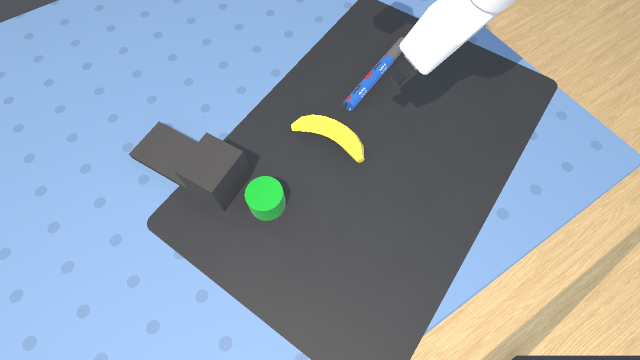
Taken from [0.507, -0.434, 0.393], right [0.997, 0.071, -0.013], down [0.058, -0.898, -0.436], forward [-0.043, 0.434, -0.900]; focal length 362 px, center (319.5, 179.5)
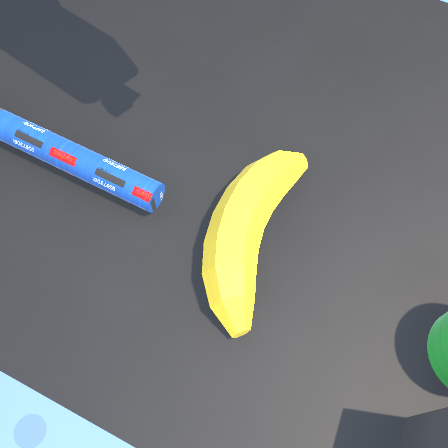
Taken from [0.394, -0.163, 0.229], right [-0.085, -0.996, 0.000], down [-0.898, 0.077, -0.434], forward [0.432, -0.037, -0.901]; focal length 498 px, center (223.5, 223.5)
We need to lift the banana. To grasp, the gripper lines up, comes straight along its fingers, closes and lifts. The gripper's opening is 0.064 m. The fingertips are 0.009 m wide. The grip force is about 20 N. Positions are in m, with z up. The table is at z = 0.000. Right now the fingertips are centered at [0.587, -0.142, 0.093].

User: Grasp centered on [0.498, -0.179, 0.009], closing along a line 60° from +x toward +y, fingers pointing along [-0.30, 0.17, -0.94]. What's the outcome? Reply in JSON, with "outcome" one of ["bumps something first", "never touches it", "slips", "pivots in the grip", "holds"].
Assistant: {"outcome": "holds"}
